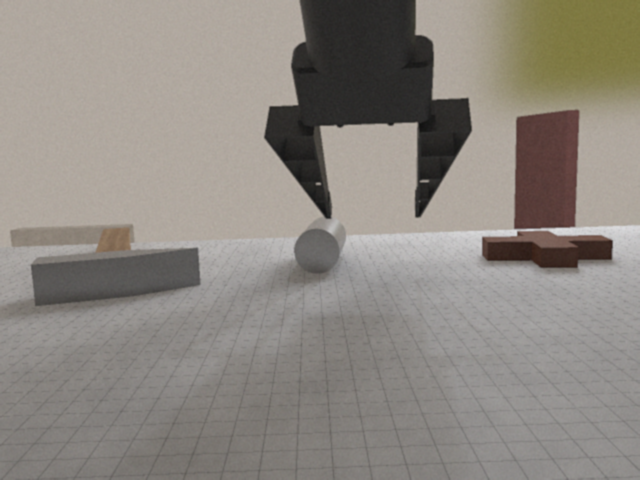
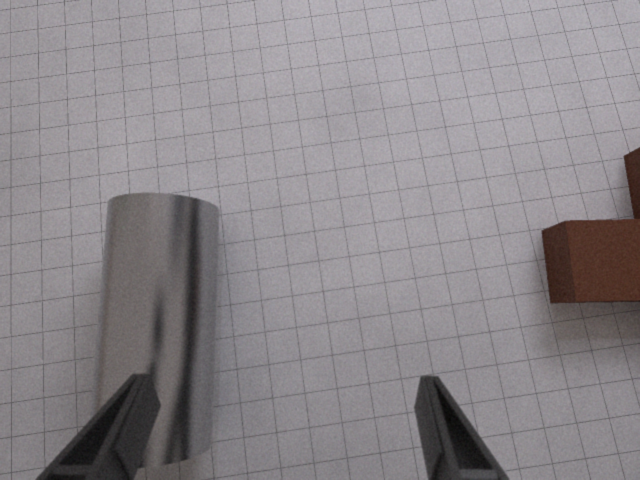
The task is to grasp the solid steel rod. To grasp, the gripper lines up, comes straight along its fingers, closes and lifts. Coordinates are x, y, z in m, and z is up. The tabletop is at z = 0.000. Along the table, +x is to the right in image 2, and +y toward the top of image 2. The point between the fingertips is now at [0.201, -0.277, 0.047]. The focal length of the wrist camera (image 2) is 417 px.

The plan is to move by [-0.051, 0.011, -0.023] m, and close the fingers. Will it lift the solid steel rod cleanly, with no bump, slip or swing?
Yes

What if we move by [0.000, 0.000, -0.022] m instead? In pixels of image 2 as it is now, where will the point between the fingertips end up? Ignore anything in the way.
[292, 379]

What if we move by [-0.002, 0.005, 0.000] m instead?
[278, 369]
